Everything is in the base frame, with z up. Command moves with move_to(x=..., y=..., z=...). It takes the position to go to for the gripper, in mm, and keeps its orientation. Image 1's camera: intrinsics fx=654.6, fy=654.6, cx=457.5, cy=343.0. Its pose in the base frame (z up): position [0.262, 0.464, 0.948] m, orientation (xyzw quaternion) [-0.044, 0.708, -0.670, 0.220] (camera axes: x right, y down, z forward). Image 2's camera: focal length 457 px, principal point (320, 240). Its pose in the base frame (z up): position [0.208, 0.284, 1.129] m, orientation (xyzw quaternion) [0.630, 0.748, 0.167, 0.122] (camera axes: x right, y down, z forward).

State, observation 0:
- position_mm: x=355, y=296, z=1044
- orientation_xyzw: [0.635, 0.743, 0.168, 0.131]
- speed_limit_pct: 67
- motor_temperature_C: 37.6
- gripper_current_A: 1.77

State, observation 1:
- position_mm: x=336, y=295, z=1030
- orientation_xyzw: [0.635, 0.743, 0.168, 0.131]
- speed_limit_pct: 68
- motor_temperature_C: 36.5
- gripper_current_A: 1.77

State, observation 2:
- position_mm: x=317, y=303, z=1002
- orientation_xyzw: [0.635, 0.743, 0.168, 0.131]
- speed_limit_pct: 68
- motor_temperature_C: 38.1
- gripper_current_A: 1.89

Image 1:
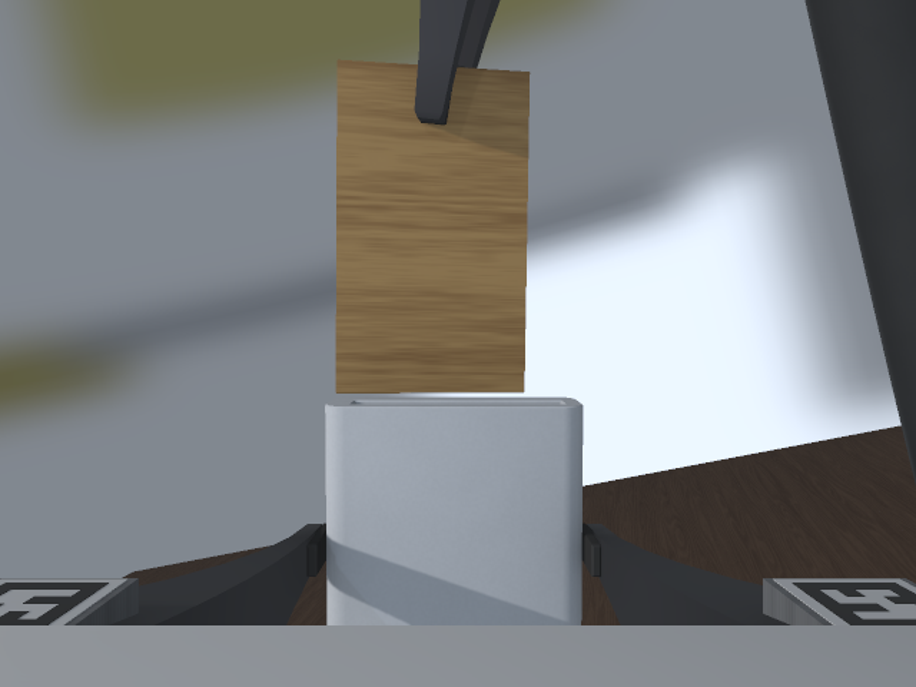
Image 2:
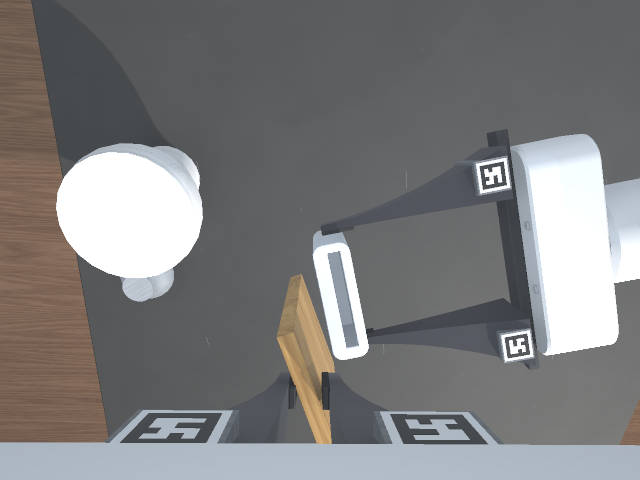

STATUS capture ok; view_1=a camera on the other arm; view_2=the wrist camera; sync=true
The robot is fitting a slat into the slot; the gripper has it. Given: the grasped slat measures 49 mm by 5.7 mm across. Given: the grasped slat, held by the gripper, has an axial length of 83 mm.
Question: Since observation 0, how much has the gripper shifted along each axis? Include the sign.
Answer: x=-38, y=7, z=-42

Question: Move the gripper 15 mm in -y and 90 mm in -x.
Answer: move_to(x=227, y=288, z=1002)
